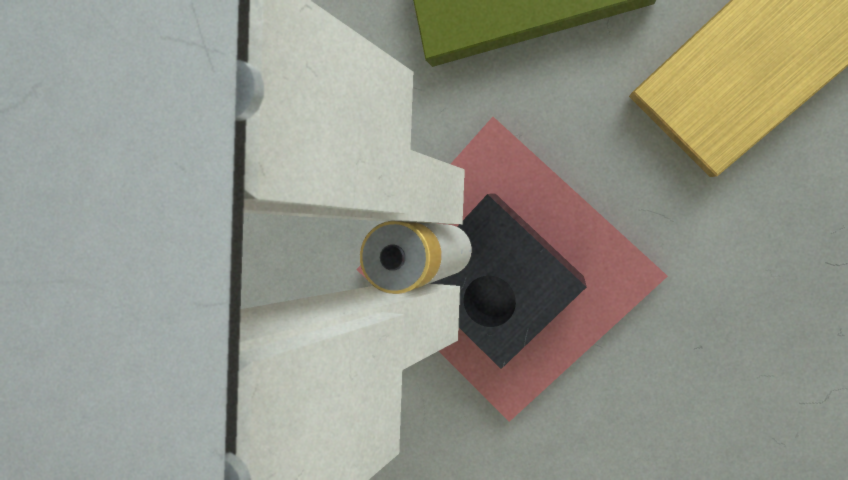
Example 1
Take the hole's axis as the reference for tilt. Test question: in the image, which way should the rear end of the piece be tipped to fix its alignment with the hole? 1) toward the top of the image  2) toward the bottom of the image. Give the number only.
2

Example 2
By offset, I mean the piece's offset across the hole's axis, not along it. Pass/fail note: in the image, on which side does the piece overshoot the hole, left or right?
Left

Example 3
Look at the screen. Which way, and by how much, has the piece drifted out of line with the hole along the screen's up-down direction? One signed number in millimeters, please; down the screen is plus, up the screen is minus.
-20 mm

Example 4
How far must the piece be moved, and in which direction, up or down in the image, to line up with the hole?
20 mm down
